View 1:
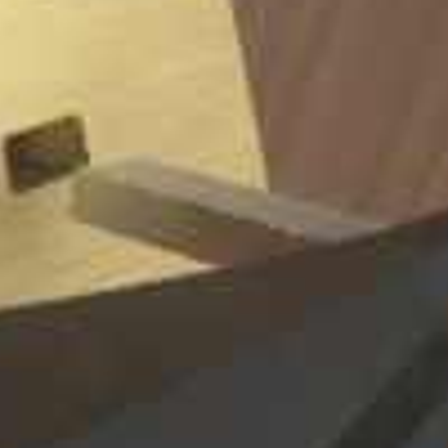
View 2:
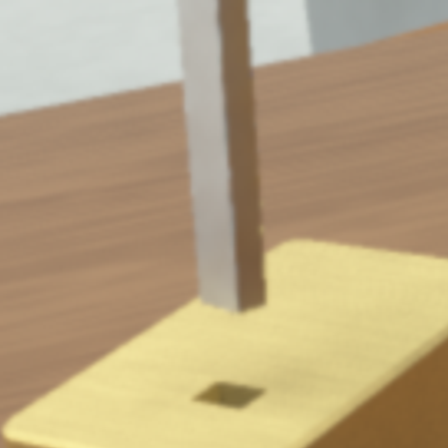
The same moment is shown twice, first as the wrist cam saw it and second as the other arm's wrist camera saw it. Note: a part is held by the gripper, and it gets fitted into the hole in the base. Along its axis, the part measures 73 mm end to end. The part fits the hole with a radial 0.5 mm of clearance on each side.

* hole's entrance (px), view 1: [46, 153]
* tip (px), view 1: [106, 187]
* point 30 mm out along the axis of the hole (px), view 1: [217, 164]
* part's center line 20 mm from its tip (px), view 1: [226, 223]
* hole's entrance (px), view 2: [229, 395]
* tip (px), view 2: [234, 305]
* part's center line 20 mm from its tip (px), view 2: [223, 151]
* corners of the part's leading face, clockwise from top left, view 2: [199, 304], [229, 295], [268, 306], [238, 316]
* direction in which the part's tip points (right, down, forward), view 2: [0.03, 0.89, 0.46]
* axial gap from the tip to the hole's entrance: 11.7 mm
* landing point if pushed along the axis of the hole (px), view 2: [247, 387]
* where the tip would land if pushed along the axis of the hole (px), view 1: [44, 182]
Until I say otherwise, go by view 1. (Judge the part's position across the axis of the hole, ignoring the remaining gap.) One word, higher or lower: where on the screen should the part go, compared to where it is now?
higher
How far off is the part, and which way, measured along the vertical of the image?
3.0 mm toward the bottom
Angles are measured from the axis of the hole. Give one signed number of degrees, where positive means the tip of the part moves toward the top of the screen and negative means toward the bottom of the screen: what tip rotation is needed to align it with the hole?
-7
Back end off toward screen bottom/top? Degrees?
Toward screen bottom, 7°
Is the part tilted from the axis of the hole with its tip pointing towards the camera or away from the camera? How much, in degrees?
2 degrees towards
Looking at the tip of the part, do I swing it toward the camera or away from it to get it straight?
Away
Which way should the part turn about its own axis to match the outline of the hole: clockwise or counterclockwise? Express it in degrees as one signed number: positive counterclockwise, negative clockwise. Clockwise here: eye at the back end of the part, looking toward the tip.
11
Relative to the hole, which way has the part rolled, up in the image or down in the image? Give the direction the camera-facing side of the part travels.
up
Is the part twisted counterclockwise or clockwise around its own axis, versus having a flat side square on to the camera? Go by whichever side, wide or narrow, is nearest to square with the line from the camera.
counterclockwise
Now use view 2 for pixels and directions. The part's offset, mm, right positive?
2.6 mm
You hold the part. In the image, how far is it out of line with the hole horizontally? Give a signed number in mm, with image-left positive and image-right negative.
-2.6 mm
